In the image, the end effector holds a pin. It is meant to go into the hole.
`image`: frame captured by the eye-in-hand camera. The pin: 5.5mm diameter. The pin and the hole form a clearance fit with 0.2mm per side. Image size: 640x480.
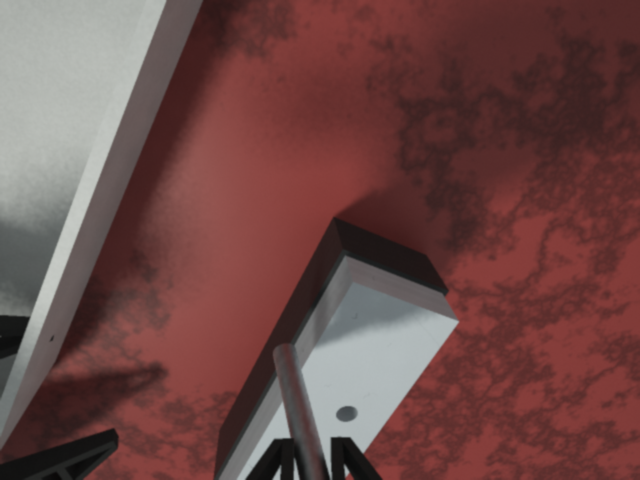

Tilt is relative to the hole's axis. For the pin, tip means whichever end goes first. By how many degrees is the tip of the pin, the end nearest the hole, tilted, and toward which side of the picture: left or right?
8° to the left
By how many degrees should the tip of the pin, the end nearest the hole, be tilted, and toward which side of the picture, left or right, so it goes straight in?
8° to the right
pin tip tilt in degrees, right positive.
-8
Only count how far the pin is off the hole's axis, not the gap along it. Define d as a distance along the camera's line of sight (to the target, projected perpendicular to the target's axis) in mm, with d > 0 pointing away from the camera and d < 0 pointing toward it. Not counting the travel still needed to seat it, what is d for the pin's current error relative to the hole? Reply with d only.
-23.7
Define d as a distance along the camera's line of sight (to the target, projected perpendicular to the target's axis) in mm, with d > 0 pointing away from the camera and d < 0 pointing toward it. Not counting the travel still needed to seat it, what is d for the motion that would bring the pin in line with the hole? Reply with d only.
23.7
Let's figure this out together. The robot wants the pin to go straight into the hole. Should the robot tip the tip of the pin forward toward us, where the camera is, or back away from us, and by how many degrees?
Back away from us, 8 degrees.
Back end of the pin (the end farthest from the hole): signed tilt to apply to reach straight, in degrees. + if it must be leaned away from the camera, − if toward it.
-8°
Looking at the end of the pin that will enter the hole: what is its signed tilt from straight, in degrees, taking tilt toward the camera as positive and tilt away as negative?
8°
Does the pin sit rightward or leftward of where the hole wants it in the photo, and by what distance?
Leftward, 13.4 mm
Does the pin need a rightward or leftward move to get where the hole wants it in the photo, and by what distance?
Rightward, 13.4 mm
